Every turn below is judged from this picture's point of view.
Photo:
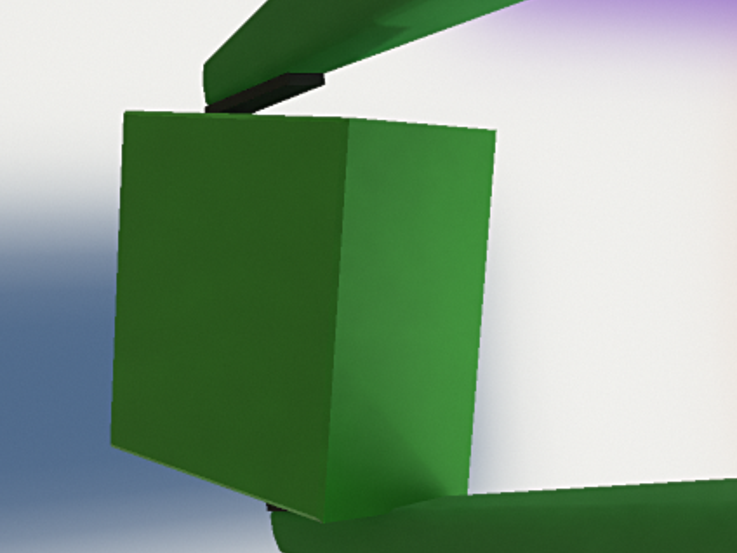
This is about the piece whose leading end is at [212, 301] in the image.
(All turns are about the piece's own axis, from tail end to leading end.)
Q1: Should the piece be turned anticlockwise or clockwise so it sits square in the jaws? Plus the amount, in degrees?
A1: Anticlockwise, 14°

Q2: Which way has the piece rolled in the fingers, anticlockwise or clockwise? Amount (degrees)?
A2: Clockwise, 14°
